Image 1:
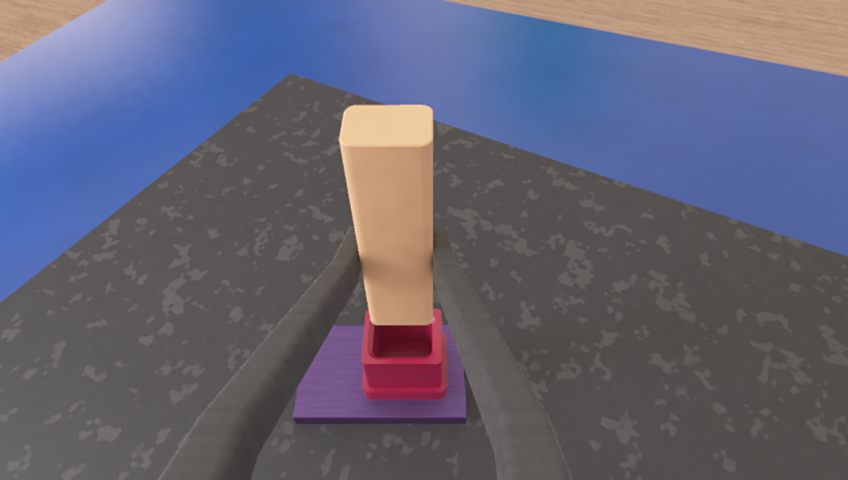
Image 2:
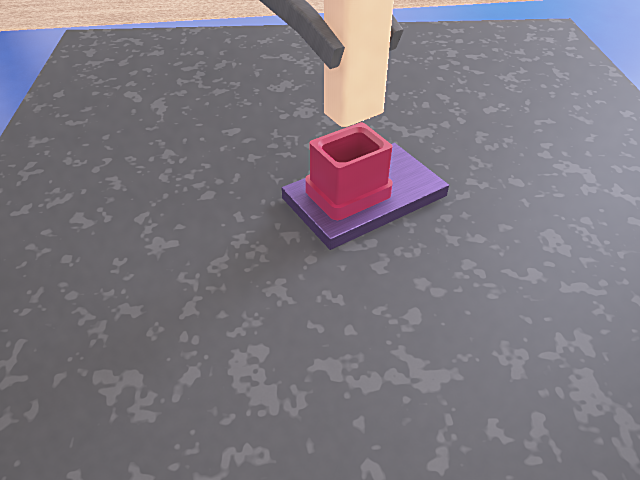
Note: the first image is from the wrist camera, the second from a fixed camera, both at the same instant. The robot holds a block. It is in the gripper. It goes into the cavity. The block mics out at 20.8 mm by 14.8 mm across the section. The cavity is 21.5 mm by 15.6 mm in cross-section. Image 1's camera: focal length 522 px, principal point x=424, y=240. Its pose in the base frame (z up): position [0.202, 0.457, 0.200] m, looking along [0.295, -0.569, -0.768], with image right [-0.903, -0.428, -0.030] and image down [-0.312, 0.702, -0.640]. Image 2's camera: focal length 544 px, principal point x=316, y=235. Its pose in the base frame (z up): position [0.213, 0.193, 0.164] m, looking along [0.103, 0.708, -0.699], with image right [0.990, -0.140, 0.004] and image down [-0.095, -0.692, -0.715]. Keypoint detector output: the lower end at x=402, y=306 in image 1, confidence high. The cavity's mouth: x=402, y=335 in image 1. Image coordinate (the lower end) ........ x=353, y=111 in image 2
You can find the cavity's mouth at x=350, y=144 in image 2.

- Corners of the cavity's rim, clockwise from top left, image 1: x=374, y=317, x=432, y=316, x=432, y=355, x=370, y=355
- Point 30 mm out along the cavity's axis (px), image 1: x=396, y=288
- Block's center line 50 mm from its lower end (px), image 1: x=393, y=203
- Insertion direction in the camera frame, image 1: [0.03, 0.64, 0.77]
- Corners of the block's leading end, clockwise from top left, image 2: x=321, y=111, x=363, y=95, x=386, y=112, x=342, y=129
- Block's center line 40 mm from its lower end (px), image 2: x=358, y=9
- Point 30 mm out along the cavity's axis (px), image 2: x=354, y=77
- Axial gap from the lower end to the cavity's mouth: 1.66 cm
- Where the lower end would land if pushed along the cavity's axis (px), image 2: x=351, y=146
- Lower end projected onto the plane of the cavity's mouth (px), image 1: x=405, y=331
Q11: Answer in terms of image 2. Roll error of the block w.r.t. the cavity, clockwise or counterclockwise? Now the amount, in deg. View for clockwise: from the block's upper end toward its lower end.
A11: 0°
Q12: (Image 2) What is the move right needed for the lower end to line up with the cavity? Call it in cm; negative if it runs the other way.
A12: -0.03
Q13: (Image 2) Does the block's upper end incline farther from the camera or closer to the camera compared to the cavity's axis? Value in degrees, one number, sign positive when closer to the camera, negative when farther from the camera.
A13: +1
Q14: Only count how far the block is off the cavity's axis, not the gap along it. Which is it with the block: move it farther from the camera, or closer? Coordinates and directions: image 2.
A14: Move it farther from the camera, 2.0 mm.
